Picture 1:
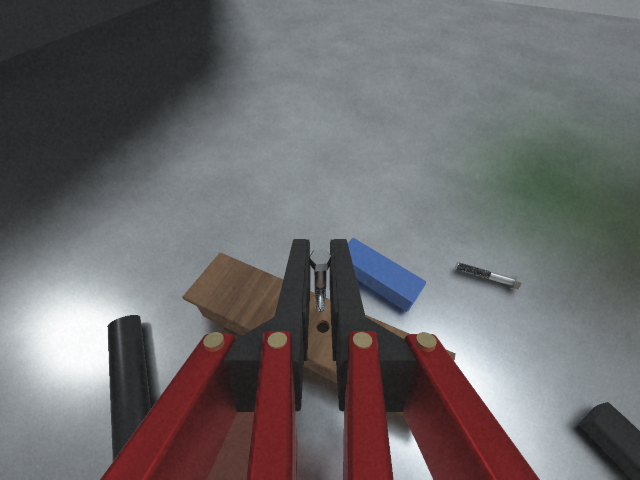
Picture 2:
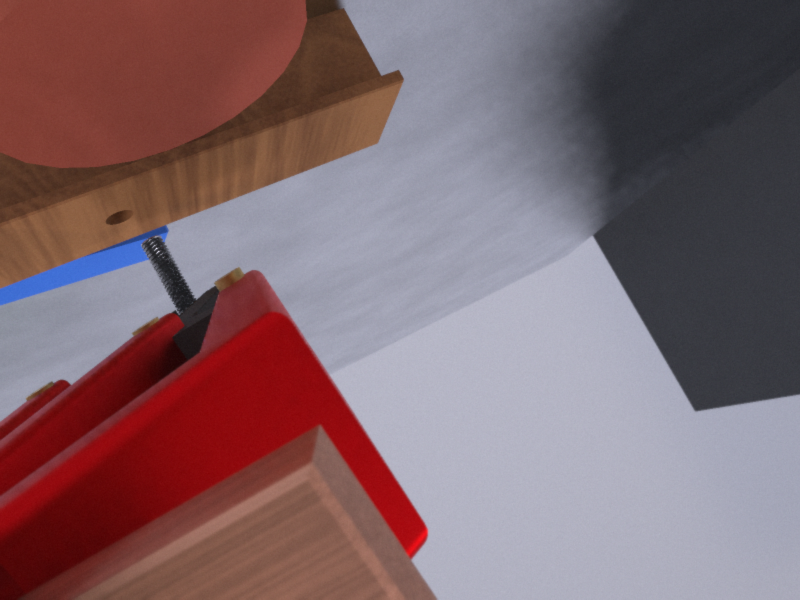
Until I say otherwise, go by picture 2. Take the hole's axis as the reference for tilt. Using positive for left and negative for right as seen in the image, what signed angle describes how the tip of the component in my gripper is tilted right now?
3.3°
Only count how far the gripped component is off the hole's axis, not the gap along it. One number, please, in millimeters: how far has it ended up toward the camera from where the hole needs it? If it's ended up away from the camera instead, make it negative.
-5.8 mm
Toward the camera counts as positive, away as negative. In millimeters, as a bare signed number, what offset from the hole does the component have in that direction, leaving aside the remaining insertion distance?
-5.8
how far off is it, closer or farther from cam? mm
farther, 5.8 mm
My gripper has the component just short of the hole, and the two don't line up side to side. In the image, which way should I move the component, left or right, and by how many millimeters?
Left, 3.8 mm
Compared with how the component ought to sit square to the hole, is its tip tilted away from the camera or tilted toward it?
Toward it
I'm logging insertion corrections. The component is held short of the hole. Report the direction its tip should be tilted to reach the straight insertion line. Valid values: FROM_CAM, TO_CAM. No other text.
FROM_CAM
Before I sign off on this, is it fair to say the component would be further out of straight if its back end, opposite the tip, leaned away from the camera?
Yes
